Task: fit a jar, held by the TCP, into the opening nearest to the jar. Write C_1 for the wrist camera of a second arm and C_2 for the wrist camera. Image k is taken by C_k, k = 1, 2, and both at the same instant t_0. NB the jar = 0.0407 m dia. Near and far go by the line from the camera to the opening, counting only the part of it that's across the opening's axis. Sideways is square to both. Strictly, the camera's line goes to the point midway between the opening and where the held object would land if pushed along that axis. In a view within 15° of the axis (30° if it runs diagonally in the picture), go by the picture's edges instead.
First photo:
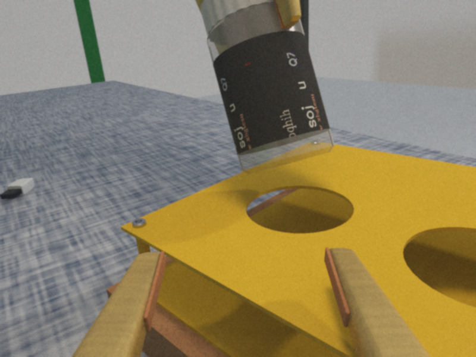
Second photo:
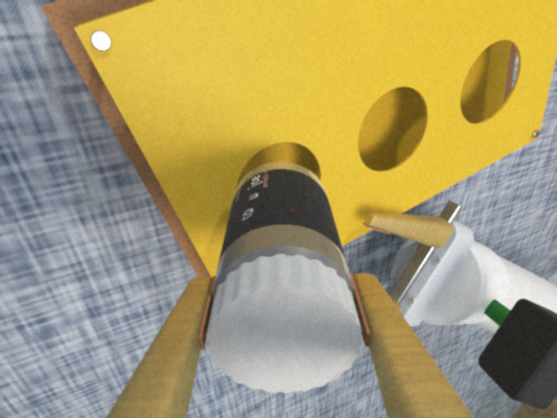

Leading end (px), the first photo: (288, 163)
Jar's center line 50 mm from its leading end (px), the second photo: (282, 282)
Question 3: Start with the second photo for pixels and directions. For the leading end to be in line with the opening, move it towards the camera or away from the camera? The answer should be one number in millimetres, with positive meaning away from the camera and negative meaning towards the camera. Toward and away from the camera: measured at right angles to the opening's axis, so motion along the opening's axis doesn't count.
6
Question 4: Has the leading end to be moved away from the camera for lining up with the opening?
Yes
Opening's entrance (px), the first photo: (298, 206)
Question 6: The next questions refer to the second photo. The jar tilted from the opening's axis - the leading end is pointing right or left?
Right
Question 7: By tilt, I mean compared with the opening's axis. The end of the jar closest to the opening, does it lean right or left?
It leans right.
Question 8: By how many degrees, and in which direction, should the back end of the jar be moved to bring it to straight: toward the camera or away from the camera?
16.3°, away from the camera
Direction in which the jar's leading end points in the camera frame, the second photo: [0.00, -0.49, 0.87]
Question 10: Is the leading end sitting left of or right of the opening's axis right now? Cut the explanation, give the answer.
Left
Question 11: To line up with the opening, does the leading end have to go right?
Yes
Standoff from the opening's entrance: 17 mm
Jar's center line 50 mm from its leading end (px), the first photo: (258, 51)
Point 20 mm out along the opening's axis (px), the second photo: (299, 205)
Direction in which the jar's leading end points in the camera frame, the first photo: [0.26, 0.97, 0.00]
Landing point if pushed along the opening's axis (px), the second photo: (265, 188)
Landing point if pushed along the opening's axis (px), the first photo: (289, 199)
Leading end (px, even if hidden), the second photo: (280, 204)
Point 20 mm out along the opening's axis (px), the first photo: (298, 162)
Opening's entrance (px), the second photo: (280, 187)
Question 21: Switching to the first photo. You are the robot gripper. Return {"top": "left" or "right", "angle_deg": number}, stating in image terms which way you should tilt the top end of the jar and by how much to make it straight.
{"top": "right", "angle_deg": 14.1}
